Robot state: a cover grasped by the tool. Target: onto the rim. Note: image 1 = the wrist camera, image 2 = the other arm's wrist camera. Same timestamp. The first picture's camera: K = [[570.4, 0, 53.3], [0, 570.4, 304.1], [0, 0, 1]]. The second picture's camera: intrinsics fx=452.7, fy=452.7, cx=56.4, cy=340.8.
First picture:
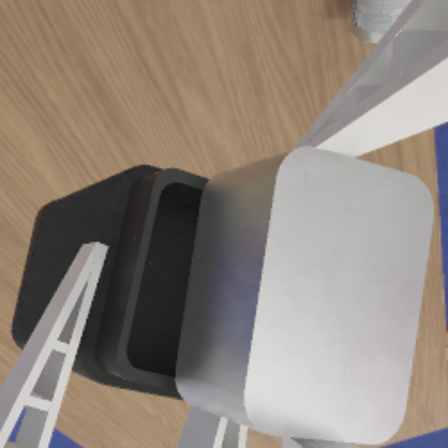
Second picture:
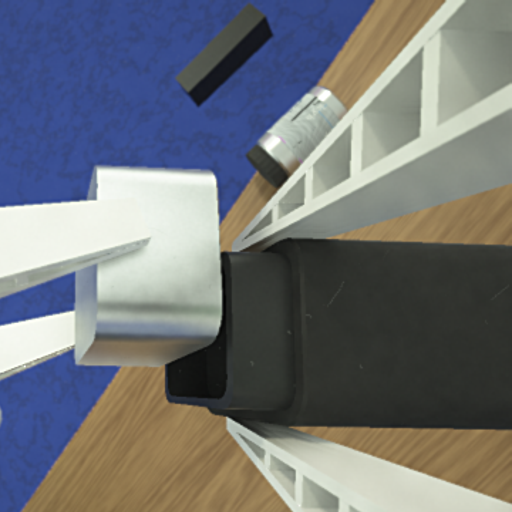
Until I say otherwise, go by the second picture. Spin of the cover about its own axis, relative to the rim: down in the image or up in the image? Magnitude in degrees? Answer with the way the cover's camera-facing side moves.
up, 4°
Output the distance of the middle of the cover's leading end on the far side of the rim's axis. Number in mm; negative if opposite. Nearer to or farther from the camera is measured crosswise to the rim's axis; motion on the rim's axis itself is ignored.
3
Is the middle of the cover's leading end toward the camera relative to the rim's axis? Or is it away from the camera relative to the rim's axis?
away
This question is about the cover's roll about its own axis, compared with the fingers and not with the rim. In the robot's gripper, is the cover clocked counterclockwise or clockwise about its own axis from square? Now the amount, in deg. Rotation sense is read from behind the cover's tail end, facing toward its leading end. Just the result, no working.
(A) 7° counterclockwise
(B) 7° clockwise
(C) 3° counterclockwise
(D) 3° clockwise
B
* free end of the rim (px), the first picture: [199, 286]
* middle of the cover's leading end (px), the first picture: [259, 296]
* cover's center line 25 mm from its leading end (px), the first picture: [341, 300]
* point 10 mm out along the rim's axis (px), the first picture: [224, 286]
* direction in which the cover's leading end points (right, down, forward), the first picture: [-0.31, -0.04, 0.95]
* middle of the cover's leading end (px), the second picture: [179, 283]
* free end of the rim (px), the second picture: [191, 339]
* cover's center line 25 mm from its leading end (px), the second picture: [86, 280]
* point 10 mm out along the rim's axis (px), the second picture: [153, 338]
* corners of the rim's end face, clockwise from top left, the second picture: [164, 293], [230, 245], [234, 410], [164, 402]
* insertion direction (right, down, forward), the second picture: [1.00, 0.02, 0.04]
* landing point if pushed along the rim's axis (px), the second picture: [189, 284]
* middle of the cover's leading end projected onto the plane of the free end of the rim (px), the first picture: [252, 296]
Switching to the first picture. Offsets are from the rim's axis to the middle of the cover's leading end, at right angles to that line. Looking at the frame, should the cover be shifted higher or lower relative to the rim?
Higher
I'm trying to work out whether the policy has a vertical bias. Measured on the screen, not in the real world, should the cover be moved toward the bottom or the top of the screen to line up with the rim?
Top
